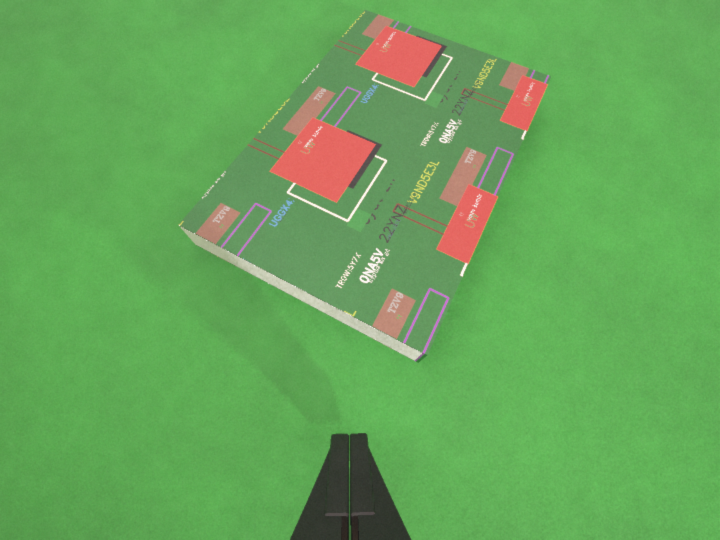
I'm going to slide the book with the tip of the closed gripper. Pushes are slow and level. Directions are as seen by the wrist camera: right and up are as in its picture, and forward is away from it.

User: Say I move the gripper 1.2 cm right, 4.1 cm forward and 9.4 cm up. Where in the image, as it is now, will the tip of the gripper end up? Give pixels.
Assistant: [377, 216]

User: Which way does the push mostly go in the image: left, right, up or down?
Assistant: up

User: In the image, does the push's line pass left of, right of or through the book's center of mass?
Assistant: Through it

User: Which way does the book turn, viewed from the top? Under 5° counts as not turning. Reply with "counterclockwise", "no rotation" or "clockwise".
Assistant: no rotation

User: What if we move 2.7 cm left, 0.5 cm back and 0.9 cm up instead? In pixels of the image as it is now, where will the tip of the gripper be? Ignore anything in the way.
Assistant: [274, 429]
